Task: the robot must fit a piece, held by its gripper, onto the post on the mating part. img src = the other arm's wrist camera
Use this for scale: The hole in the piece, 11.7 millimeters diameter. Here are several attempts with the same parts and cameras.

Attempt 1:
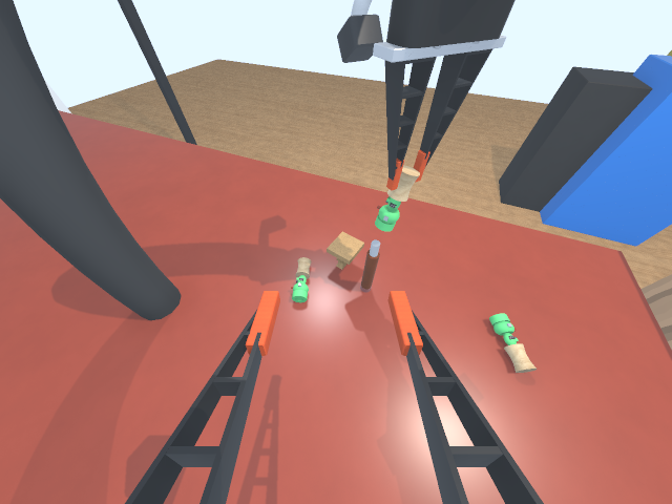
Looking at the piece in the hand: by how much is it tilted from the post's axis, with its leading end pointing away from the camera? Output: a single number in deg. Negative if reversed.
-11
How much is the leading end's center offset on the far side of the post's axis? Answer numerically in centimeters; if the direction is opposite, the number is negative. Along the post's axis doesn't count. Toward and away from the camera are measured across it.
0.8
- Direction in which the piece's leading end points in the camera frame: [-0.22, 0.72, 0.65]

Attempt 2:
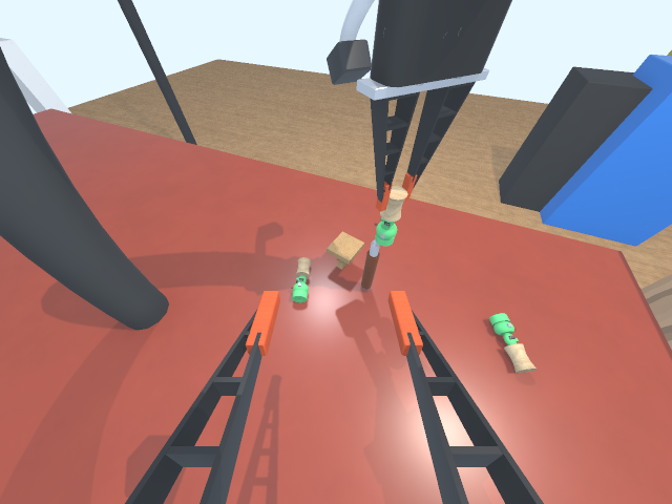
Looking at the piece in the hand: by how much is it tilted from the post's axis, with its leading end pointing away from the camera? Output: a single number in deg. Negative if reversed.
0
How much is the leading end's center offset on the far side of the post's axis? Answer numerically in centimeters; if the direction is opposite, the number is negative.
0.4
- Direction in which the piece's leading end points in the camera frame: [0.00, 0.64, 0.76]

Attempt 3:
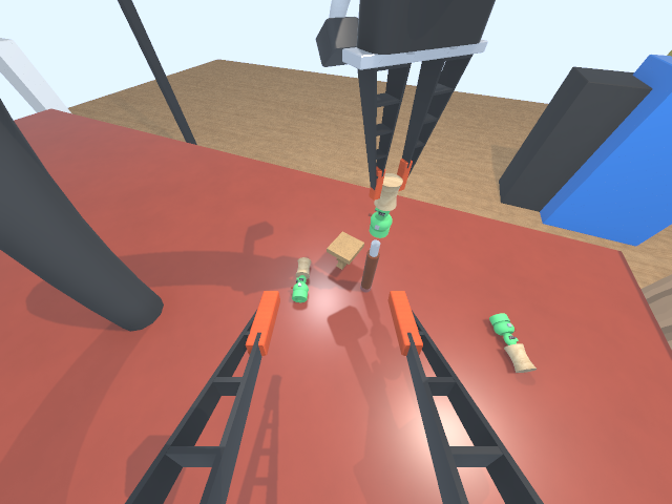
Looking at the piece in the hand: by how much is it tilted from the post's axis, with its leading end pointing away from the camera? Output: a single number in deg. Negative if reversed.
0
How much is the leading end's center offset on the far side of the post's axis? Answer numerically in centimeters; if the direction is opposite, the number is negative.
0.0
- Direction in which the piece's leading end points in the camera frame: [-0.01, 0.64, 0.77]

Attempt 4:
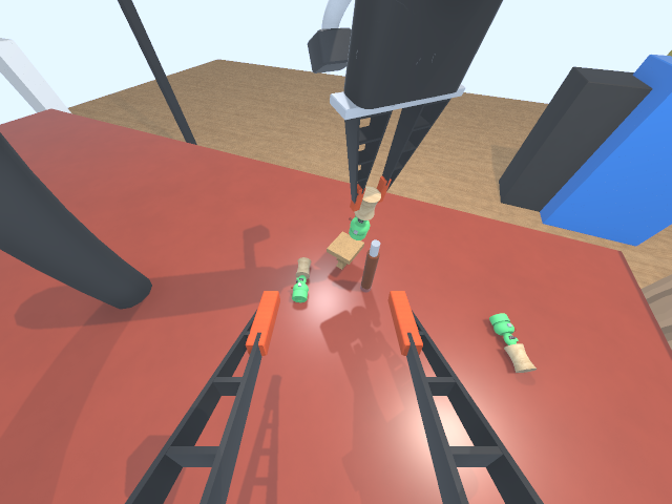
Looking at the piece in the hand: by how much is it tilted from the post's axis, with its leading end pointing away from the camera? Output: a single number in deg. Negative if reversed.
7
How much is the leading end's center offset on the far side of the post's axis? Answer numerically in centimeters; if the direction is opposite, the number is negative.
1.0
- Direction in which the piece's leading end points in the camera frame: [-0.10, 0.52, 0.85]

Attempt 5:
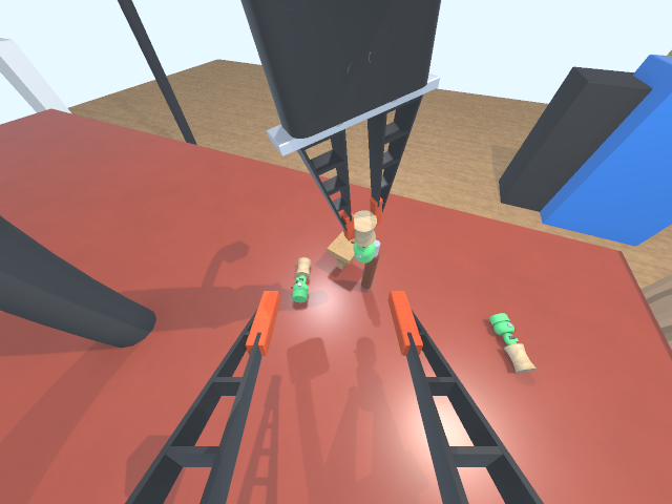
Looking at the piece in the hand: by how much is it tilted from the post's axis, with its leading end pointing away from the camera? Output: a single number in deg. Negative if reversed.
14
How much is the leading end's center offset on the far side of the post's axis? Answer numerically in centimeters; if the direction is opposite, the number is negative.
-2.6
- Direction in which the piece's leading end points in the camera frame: [0.12, 0.46, 0.88]

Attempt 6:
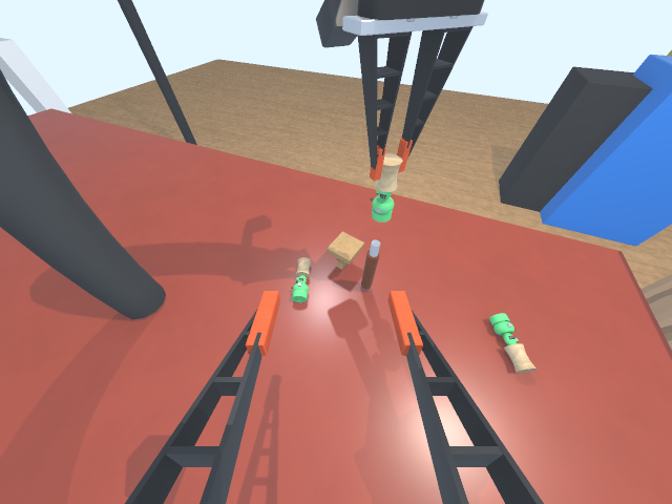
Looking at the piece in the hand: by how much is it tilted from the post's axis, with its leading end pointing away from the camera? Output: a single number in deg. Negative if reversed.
-1
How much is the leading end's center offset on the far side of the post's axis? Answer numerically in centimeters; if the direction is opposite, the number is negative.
1.3
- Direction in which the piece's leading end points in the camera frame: [0.03, 0.66, 0.75]

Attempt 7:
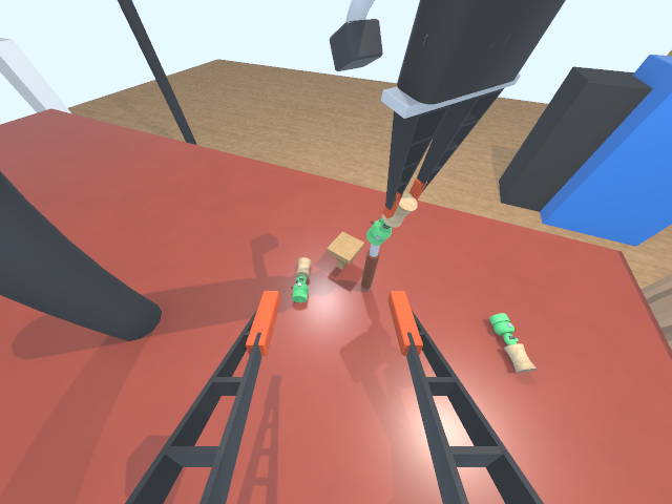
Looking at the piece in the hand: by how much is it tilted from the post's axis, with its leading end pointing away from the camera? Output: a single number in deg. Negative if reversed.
7
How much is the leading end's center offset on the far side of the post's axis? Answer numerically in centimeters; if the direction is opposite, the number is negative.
-0.3
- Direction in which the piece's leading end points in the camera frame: [-0.28, 0.46, 0.84]

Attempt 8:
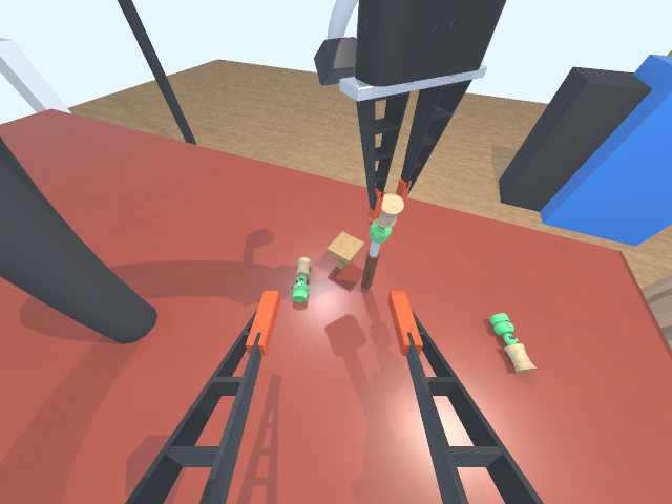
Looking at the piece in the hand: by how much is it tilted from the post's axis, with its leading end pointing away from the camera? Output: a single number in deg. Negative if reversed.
18
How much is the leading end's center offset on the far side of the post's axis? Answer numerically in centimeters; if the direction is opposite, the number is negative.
0.2
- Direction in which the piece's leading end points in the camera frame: [0.00, 0.37, 0.93]
